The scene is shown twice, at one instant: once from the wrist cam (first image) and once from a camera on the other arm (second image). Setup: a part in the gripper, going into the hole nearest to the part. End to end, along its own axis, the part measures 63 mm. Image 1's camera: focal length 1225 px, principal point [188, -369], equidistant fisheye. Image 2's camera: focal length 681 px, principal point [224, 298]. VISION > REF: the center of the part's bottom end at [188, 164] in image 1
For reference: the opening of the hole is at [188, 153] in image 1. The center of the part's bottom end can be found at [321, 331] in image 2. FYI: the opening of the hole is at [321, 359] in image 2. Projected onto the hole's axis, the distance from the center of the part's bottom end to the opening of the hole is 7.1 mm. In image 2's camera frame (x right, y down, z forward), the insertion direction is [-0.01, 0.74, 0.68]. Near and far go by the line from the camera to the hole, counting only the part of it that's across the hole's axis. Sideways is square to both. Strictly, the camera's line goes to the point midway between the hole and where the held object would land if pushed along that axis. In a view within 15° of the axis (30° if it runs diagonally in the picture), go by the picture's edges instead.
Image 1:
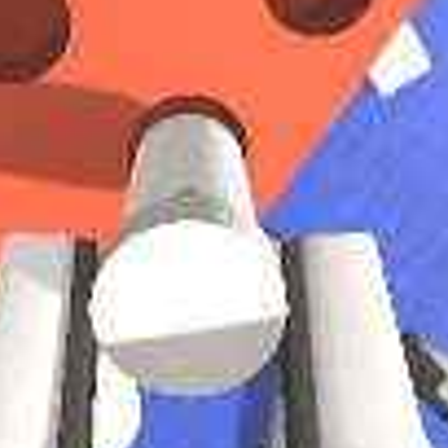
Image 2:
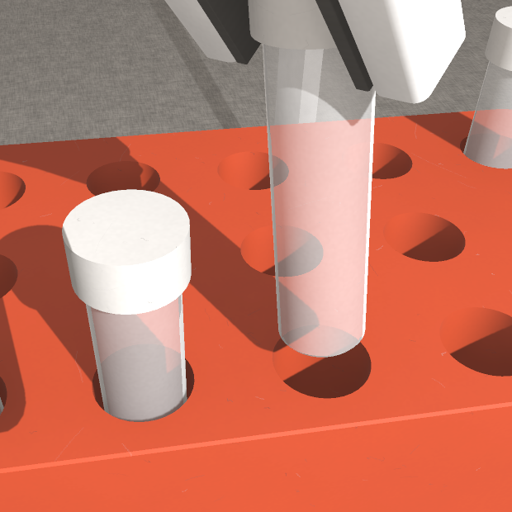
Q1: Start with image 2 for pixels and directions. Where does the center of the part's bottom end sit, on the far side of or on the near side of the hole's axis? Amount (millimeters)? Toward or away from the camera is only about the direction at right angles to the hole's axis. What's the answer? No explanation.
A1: far side, 0.4 mm
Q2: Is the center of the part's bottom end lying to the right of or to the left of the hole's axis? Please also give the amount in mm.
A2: left, 0.8 mm
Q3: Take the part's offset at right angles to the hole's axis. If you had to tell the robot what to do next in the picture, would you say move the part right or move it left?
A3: I'd say move it right.
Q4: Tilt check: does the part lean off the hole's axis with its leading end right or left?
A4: right
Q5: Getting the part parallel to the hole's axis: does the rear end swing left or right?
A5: right
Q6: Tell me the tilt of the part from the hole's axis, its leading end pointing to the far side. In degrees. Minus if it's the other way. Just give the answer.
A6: -4.1
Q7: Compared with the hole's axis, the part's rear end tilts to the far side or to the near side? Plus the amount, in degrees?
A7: far side, 4.1 degrees
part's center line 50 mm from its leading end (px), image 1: [188, 269]
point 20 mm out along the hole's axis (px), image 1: [208, 184]
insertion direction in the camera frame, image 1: [-0.14, 0.20, 0.97]
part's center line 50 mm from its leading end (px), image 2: [319, 56]
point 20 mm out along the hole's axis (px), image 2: [334, 280]
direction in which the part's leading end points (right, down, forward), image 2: [0.09, 0.79, 0.60]
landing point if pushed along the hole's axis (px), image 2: [317, 357]
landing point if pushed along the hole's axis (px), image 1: [182, 154]
